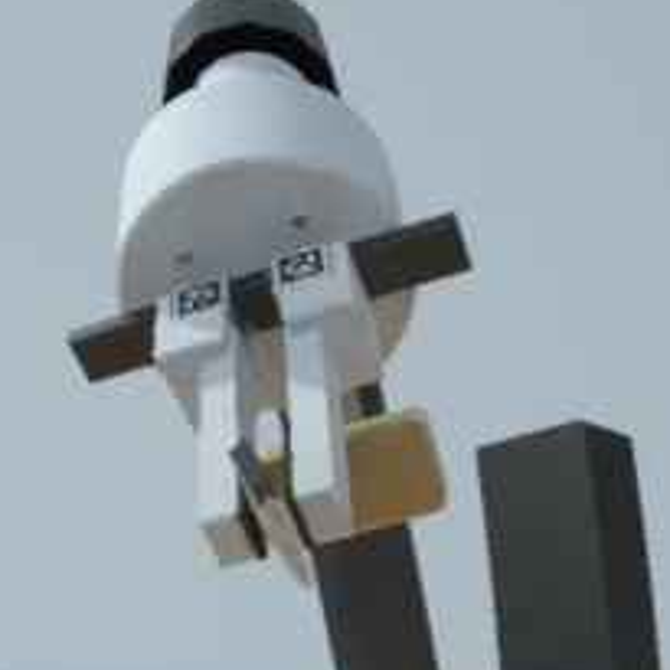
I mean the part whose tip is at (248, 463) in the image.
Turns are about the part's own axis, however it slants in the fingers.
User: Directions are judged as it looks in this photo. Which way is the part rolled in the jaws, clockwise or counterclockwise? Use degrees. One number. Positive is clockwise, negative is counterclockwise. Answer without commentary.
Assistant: -19

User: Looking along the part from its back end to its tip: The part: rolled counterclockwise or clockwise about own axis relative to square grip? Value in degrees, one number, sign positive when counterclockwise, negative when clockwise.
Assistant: -19

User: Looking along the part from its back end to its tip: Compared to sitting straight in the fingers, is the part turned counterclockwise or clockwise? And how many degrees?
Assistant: clockwise, 19 deg

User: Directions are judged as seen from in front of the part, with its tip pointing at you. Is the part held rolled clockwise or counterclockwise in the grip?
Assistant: counterclockwise

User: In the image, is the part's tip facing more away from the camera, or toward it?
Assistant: toward
